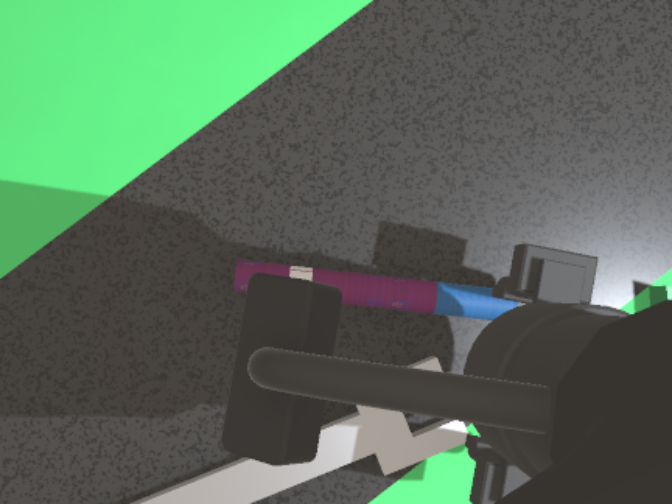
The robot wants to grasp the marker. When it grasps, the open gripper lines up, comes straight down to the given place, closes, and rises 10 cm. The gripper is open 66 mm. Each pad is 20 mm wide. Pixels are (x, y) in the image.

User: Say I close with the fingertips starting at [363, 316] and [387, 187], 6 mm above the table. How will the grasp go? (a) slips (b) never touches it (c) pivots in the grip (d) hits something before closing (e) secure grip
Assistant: e
